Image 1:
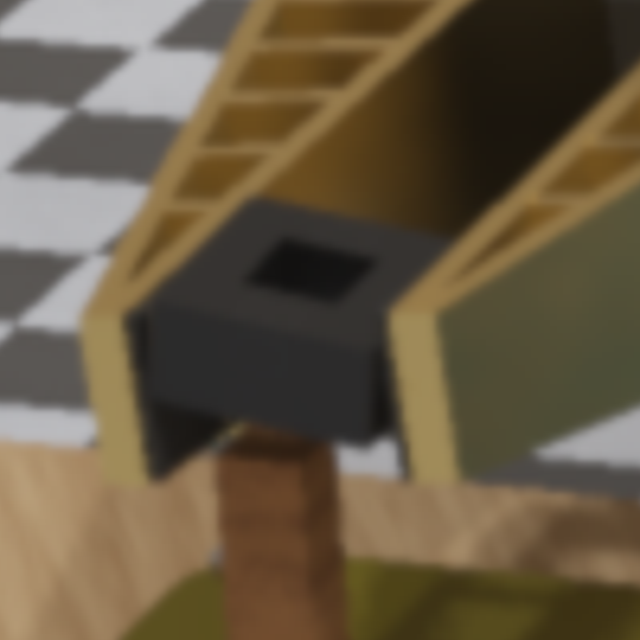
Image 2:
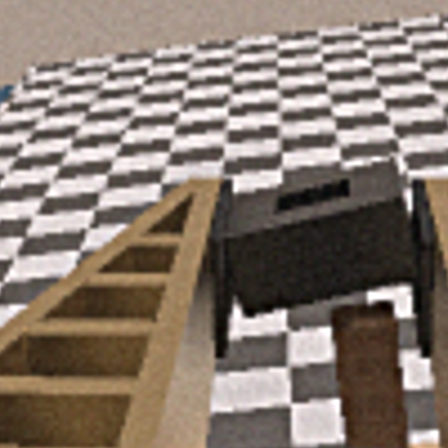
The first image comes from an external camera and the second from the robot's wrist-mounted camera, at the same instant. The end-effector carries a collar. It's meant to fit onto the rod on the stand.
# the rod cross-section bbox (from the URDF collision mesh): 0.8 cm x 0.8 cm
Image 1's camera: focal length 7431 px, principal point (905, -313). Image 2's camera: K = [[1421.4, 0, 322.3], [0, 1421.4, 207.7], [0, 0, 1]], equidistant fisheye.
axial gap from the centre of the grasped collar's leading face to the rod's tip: 6.3 mm
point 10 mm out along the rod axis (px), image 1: (267, 334)
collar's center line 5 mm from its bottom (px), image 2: (322, 233)
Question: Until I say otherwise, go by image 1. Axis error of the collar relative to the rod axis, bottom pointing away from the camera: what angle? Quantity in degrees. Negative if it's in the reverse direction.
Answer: 7
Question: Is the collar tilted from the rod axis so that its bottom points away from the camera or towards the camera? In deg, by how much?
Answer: away, 7 degrees
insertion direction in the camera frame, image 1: [0.04, 0.95, 0.30]
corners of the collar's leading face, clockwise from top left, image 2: (253, 267), (413, 229), (422, 278), (242, 320)
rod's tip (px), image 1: (274, 442)
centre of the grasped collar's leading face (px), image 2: (332, 272)
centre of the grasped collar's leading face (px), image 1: (307, 372)
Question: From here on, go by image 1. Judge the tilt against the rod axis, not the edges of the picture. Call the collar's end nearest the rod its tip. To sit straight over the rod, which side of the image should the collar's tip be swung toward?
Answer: Right
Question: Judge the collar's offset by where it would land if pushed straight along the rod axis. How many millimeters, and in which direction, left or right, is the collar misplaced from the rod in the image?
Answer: 3.2 mm, right
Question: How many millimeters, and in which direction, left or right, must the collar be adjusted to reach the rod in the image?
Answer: 3.2 mm, left
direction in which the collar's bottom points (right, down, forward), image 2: [0.24, 0.94, 0.24]
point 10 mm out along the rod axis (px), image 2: (353, 238)
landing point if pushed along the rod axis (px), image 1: (312, 440)
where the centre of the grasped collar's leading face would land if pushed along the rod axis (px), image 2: (338, 321)
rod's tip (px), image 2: (362, 314)
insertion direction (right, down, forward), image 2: [0.11, 0.95, 0.30]
